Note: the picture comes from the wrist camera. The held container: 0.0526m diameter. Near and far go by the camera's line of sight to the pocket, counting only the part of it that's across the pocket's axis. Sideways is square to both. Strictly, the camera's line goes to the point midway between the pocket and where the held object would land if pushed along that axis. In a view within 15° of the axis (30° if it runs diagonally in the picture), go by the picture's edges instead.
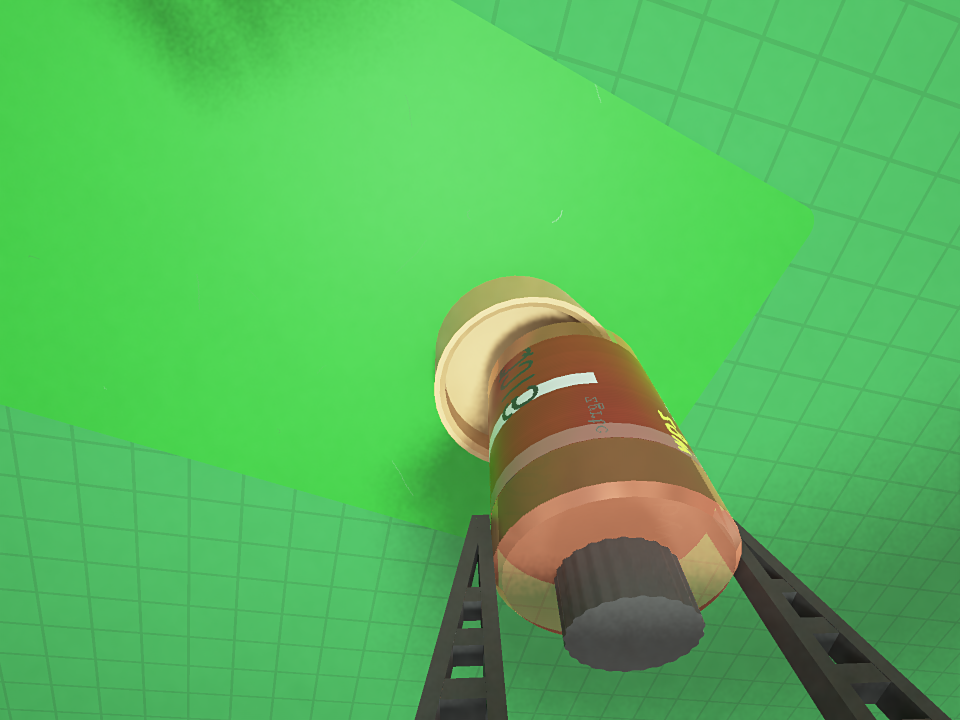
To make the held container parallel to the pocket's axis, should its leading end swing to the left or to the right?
Left
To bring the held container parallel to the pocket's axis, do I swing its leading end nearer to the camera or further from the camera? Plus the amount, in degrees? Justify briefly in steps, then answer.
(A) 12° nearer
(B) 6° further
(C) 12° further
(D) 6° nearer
Leading end at (563, 387)
50 mm back along its center line: (594, 499)
If it were straight, that would be at (615, 475)
The difference has a component of 15.1 px further from the camera
At about 3.17 px/mm, that's 15.1 / 3.17 = 4.8 mm
Its rear end leans asin(4.8 / 50) = 6° that way, so its leading end points nearer to the camera
Answer: B
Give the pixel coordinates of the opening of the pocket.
(528, 388)
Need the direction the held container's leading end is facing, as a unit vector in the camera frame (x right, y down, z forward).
[0.00, -0.51, 0.86]
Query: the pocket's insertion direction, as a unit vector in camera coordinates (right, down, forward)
[-0.08, -0.37, 0.92]
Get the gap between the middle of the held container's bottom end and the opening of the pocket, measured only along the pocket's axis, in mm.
7.5 mm
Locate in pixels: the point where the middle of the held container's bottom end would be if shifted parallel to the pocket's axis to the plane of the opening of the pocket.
(557, 378)
